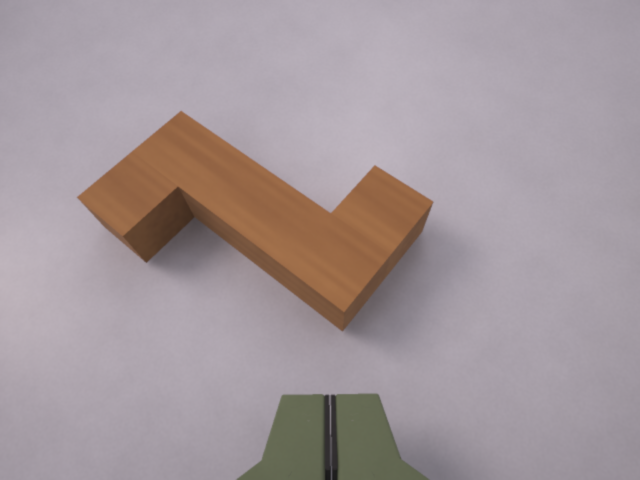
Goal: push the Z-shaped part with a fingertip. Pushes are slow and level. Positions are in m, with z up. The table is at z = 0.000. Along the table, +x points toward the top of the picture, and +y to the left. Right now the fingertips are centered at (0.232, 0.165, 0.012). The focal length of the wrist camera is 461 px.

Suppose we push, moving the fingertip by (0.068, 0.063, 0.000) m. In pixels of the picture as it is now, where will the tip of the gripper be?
(98, 157)

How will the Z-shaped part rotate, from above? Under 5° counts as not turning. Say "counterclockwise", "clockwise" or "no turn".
clockwise

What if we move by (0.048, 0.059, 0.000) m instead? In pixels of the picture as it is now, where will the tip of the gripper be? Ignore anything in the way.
(97, 220)

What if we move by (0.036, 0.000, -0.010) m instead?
(329, 278)

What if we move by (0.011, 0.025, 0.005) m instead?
(208, 363)
